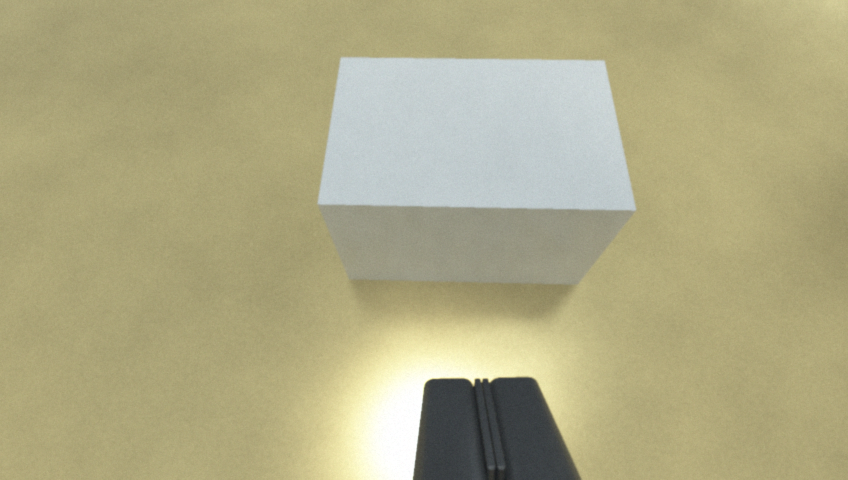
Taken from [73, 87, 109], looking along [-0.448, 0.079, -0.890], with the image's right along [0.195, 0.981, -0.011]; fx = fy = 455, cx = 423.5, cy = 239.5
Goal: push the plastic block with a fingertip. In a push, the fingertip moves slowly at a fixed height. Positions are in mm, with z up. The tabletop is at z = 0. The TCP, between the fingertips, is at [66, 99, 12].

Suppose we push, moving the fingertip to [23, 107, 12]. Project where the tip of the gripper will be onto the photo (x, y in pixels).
[468, 228]

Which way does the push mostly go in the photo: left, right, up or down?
up

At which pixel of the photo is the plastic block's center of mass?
[466, 178]

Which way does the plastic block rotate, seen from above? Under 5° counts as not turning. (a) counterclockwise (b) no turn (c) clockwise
b
